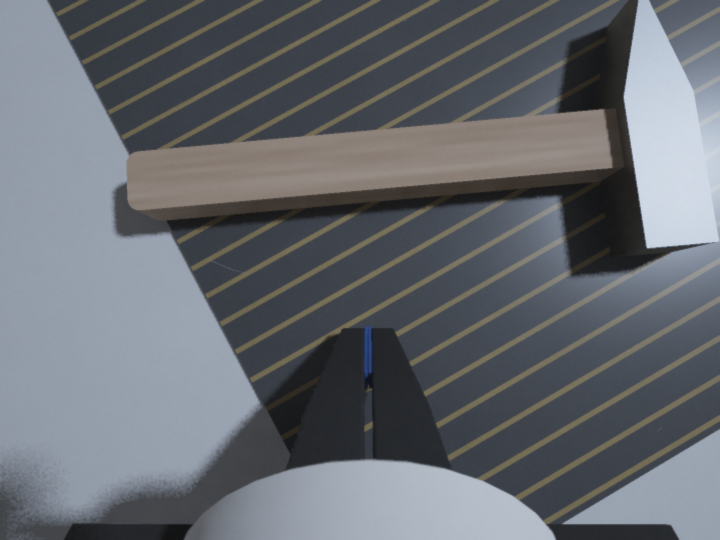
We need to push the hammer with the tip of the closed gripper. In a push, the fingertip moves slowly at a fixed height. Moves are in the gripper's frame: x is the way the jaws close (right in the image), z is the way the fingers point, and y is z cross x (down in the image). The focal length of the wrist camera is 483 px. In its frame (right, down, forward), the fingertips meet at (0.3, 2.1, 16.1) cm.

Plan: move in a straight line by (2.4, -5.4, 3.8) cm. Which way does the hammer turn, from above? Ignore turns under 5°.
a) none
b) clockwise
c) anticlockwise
b
